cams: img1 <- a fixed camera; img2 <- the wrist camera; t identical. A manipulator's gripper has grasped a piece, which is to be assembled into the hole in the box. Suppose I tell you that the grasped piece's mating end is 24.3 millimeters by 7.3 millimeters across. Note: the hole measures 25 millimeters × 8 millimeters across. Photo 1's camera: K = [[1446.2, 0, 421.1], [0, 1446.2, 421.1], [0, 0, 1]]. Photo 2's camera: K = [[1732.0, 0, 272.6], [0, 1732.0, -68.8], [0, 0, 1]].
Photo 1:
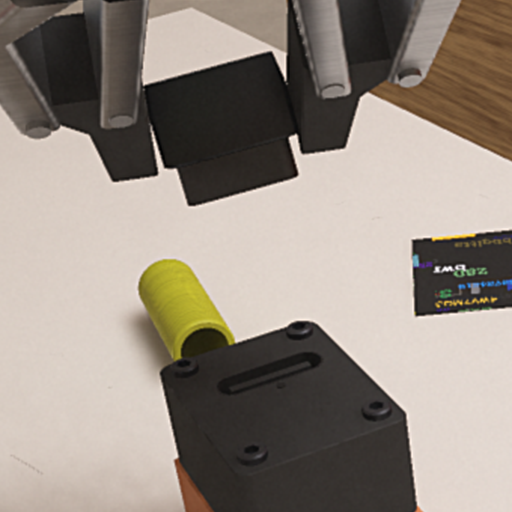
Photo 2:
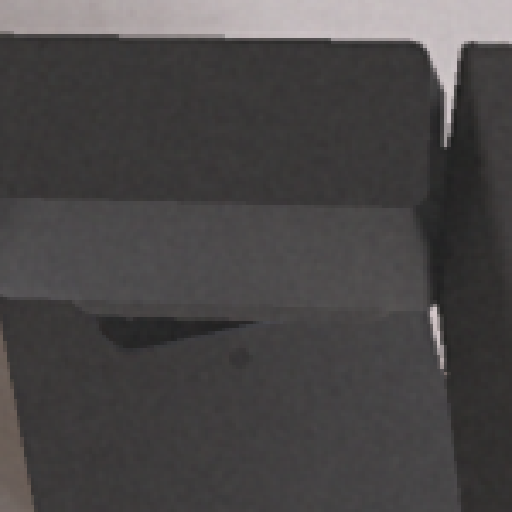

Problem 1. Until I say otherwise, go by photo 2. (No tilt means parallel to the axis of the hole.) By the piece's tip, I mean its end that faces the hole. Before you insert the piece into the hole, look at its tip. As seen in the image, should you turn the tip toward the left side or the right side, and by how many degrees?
The left side, 5 degrees

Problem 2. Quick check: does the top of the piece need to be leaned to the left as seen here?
No.

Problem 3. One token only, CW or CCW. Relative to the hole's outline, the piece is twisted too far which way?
CW

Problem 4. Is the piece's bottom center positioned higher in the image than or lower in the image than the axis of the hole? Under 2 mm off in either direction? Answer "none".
none

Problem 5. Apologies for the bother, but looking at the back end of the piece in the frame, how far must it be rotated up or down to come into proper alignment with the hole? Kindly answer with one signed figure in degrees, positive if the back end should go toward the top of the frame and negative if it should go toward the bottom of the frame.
-17°

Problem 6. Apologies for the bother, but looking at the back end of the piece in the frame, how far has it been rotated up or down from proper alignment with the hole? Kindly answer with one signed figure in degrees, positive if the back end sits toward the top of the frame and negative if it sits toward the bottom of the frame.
+17°
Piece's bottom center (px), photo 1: (243, 190)
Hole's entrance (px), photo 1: (269, 373)
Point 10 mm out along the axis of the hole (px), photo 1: (262, 335)
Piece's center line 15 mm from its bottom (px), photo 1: (223, 120)
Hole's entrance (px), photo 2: (224, 285)
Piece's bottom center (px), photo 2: (234, 269)
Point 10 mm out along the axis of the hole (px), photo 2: (222, 283)
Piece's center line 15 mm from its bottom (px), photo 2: (211, 189)
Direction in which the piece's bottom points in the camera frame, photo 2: [0.08, 0.50, 0.86]
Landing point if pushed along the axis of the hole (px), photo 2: (239, 285)
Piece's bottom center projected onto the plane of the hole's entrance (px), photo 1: (275, 371)
